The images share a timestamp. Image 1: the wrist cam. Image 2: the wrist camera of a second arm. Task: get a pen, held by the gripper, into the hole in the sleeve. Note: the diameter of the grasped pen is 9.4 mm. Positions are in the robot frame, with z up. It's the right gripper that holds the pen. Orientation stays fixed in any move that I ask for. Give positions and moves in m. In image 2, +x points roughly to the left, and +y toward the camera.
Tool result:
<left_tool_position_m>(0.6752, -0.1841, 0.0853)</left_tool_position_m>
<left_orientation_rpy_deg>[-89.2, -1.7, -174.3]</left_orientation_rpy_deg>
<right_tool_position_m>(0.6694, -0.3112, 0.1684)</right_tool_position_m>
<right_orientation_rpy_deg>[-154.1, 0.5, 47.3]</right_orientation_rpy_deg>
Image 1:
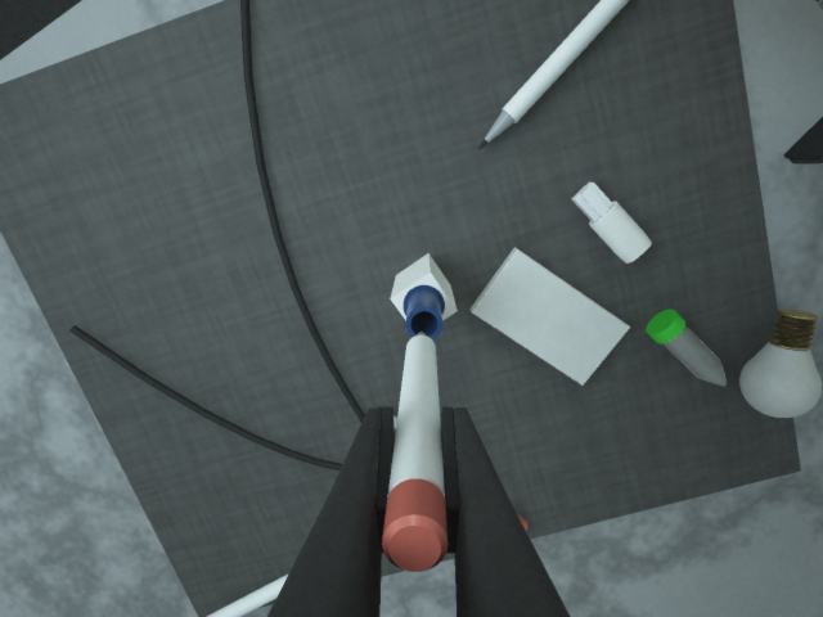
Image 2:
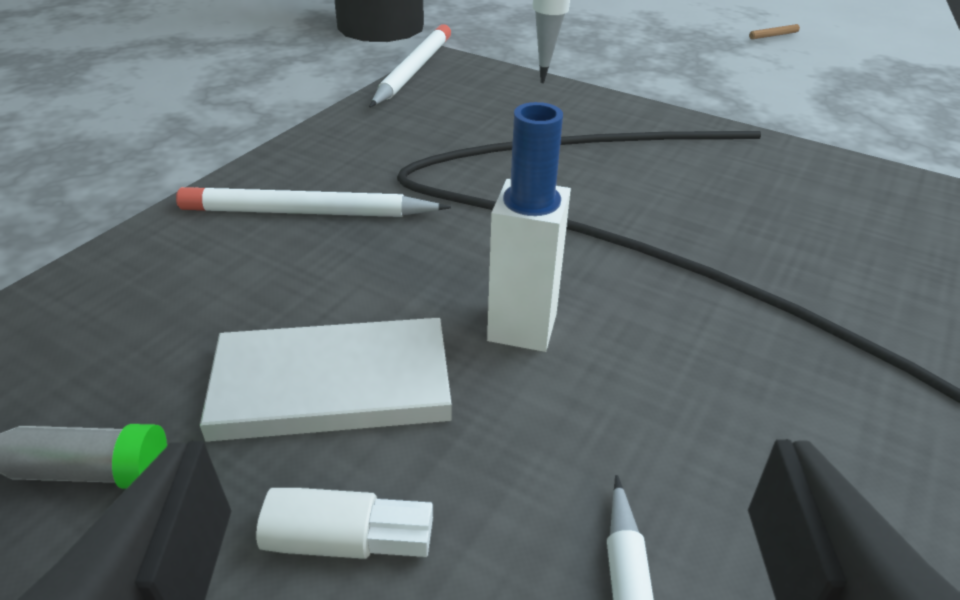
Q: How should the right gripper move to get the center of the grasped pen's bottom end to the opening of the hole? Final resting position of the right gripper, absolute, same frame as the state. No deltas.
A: (0.6698, -0.3101, 0.1600)
